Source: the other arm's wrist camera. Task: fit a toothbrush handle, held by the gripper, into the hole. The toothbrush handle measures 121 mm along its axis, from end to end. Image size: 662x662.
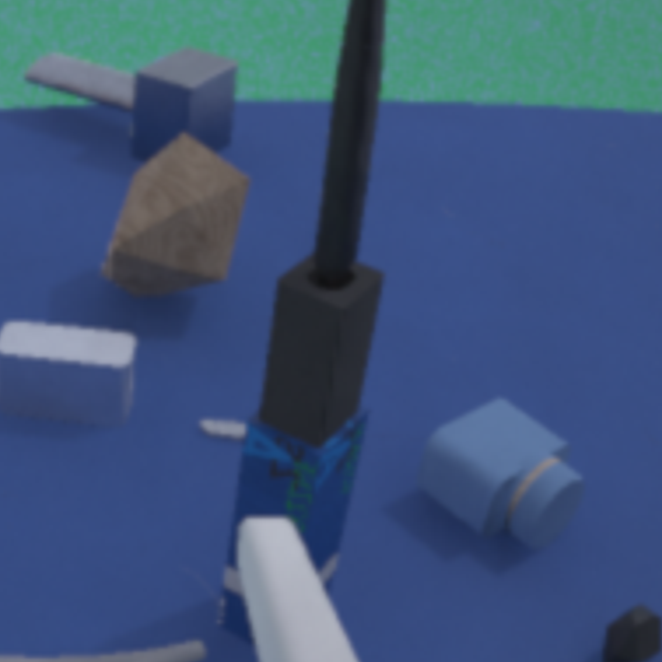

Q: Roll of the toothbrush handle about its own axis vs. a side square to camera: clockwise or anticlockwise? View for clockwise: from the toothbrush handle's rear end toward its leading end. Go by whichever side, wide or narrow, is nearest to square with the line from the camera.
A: clockwise
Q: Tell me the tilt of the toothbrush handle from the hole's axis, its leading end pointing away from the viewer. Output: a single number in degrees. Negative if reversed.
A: -1
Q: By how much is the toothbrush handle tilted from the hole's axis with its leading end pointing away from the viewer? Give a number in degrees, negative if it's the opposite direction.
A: -1
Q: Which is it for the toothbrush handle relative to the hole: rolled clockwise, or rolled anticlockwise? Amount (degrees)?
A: Hard to tell from this view: probably between 28° clockwise and 4° anticlockwise. A closer look or another angle would help.
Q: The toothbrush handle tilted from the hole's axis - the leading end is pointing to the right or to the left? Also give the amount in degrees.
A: 1° right
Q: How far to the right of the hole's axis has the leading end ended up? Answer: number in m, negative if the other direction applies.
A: 0.0002
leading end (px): (333, 272)
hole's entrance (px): (331, 276)
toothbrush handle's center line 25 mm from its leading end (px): (346, 176)
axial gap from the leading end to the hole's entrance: 0.0010 m
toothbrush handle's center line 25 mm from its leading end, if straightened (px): (347, 177)
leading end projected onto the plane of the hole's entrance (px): (332, 276)
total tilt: 1°
